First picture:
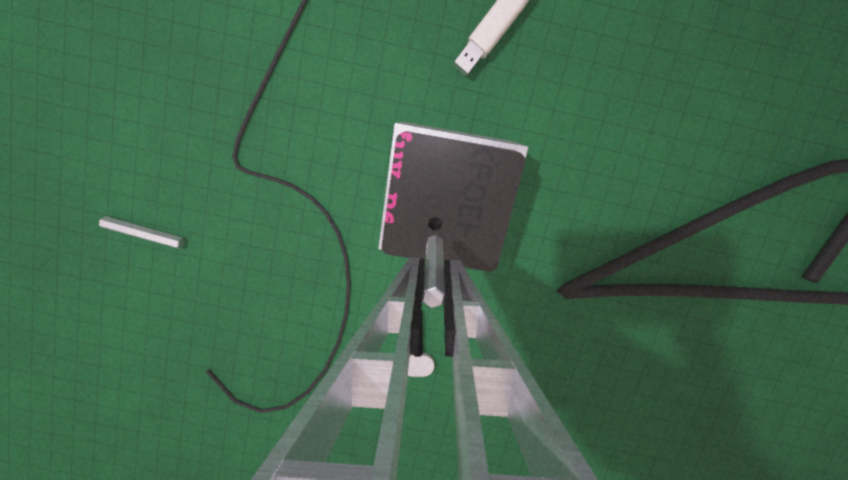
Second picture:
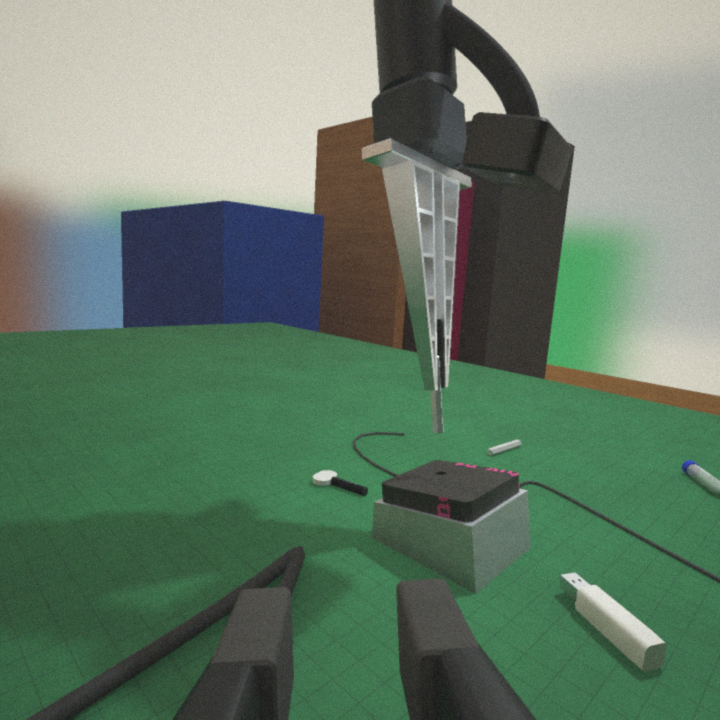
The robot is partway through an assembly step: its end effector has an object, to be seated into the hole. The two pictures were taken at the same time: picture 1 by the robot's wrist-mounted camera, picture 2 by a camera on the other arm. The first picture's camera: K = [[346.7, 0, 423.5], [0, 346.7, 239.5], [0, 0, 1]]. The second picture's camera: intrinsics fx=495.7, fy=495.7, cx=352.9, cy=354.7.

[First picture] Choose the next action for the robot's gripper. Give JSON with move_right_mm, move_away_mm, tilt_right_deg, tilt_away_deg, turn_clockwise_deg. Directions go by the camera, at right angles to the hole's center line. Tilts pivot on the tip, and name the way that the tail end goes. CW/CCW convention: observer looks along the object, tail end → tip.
{"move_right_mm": 0.0, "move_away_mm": -0.1, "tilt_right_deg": 0, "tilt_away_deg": 0, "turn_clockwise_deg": 0}

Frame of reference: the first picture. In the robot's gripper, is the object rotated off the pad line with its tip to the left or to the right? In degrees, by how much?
0°

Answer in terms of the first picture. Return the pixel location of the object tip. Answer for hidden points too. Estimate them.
(434,242)

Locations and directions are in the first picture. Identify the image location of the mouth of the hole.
(435,223)

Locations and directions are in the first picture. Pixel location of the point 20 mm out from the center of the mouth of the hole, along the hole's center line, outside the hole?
(434,239)

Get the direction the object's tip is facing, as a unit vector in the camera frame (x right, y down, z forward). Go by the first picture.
[0.04, -0.35, 0.94]

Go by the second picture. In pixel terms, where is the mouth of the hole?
(441,473)

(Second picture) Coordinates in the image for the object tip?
(438,432)

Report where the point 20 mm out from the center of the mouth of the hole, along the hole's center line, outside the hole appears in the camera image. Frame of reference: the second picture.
(438,437)

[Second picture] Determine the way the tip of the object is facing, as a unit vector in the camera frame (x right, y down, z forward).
[0.07, 1.00, 0.05]

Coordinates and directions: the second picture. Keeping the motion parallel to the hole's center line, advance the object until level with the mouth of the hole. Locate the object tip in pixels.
(440,473)

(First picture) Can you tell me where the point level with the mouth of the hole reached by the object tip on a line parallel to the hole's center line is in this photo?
(435,224)

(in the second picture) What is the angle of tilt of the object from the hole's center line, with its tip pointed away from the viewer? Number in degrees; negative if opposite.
0
